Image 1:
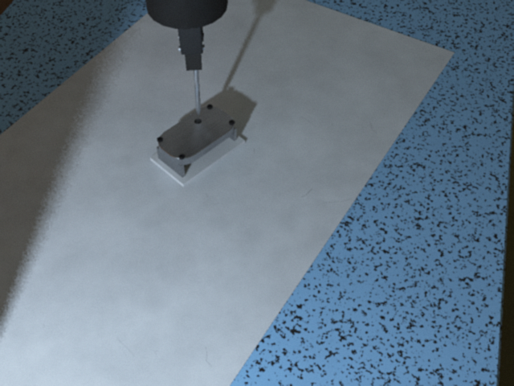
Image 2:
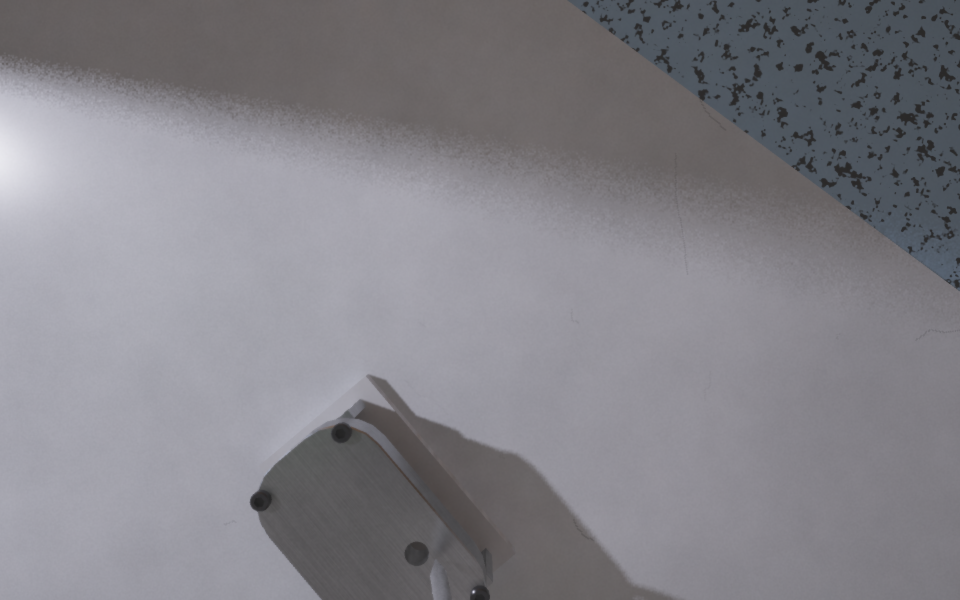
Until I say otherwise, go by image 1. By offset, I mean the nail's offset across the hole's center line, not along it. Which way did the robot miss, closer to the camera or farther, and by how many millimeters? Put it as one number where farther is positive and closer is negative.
+5 mm

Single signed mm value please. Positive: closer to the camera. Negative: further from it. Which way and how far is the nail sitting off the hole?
-5

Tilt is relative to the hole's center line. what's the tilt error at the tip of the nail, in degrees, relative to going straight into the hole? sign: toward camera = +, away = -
+11°

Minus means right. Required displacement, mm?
1 mm

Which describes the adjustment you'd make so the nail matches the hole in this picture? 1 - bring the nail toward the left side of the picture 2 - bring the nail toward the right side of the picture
1

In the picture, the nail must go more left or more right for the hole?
More left
